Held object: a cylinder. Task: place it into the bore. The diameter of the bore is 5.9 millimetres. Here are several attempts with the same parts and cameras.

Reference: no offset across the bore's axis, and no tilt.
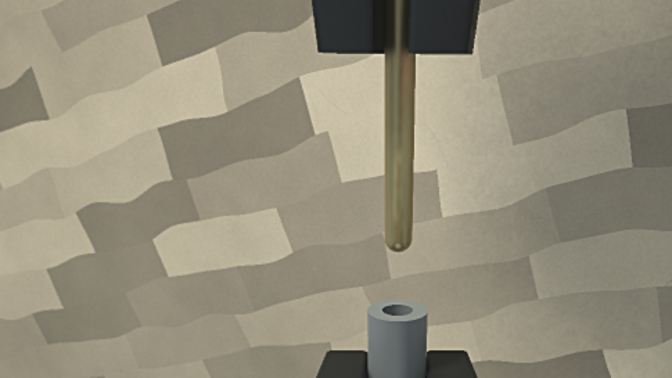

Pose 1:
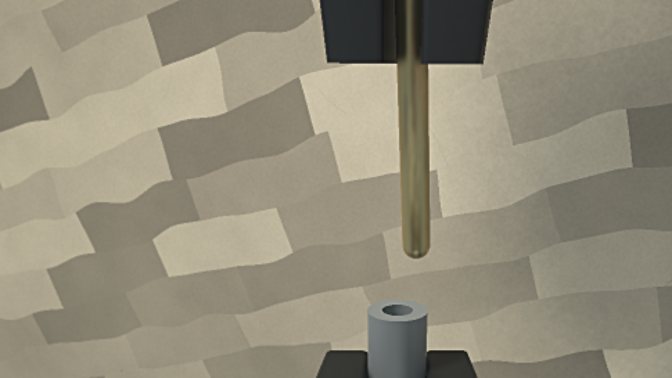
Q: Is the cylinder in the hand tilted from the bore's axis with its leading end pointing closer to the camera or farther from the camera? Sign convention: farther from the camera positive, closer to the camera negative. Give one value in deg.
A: 1.9

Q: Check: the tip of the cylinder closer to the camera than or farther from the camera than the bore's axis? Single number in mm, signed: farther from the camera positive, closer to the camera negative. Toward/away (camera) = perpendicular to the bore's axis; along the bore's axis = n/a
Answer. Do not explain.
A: 0.6

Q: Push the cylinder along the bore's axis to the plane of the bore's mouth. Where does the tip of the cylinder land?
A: [415, 309]

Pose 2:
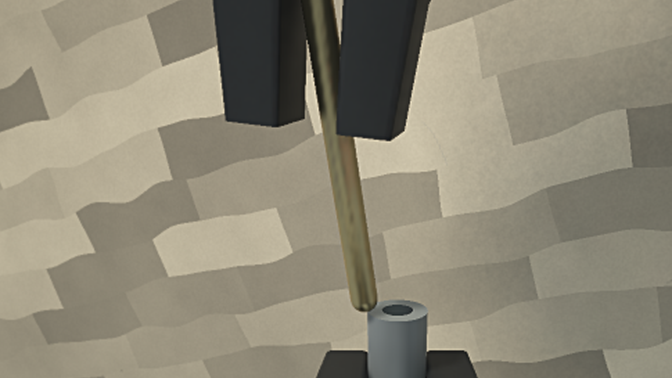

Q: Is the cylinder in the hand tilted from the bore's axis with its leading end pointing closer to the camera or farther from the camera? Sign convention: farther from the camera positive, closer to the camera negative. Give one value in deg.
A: -2.4

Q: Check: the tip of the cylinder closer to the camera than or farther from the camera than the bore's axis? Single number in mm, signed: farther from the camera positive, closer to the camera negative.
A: -2.0

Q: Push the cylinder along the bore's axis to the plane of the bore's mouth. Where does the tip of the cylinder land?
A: [366, 313]
